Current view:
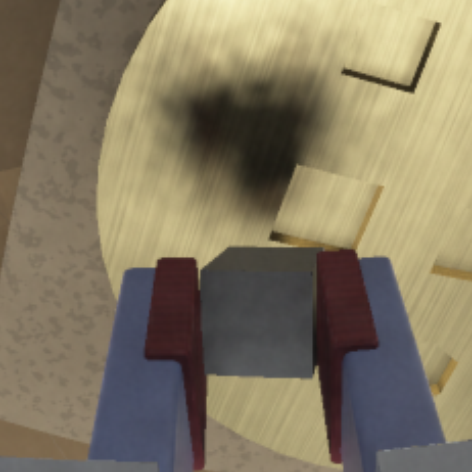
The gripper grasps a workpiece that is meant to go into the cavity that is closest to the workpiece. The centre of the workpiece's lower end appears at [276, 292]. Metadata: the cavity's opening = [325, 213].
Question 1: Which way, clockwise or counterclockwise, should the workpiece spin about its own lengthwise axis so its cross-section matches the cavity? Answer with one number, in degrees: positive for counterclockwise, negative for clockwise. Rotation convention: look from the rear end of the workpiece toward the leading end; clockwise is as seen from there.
-20
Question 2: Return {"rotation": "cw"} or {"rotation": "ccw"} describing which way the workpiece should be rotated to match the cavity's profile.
{"rotation": "cw"}
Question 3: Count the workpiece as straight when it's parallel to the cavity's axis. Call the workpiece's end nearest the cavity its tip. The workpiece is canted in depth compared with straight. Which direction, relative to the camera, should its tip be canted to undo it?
Toward the camera
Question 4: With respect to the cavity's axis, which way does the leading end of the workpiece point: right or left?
Right
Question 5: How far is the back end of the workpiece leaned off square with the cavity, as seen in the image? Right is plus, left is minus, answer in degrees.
-7°
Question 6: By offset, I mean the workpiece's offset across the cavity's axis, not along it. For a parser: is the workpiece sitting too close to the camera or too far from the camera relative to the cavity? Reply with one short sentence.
It is too far from the camera.
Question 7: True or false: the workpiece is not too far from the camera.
False
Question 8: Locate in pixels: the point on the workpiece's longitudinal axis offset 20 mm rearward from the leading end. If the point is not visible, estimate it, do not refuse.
[259, 319]
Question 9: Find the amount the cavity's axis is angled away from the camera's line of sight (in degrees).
33°
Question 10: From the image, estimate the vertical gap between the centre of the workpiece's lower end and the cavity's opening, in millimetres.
23 mm
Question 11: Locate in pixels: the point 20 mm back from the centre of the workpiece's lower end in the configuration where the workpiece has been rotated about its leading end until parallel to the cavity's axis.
[281, 366]
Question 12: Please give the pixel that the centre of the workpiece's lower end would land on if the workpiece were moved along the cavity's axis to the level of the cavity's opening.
[271, 224]
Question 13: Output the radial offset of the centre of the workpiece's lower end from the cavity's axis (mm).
11 mm
